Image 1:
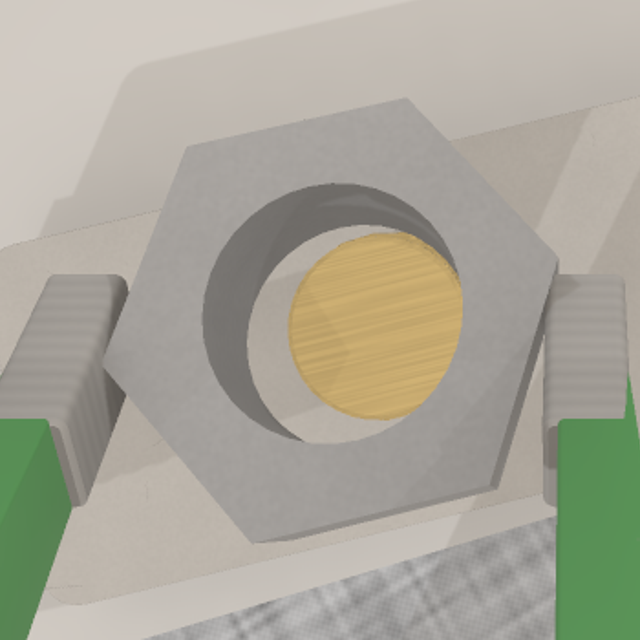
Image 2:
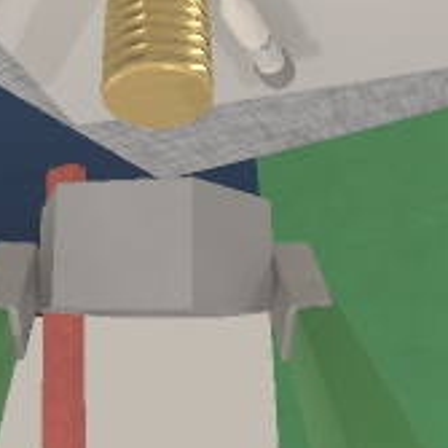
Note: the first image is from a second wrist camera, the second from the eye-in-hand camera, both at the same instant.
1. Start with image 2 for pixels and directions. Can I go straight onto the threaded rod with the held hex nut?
No. Tilt the held hex nut's rear end 12° closer to the camera, pivoting on its leading end. Move the held hex nut 1.3 mm right and 0.8 mm closer to the camera. Then slide it straight on.
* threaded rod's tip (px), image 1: (377, 328)
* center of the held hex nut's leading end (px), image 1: (361, 336)
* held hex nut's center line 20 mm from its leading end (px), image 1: (333, 310)
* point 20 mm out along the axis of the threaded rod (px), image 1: (353, 341)
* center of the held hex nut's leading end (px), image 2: (151, 205)
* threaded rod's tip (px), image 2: (157, 100)
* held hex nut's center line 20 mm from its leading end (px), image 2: (149, 312)
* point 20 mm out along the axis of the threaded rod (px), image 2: (158, 188)
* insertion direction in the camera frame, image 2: [0.00, -0.83, 0.56]
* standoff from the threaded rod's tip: 23.1 mm
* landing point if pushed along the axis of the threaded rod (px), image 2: (151, 102)
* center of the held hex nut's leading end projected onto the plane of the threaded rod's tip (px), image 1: (388, 321)
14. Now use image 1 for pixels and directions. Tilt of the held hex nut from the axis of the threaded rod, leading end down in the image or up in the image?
down
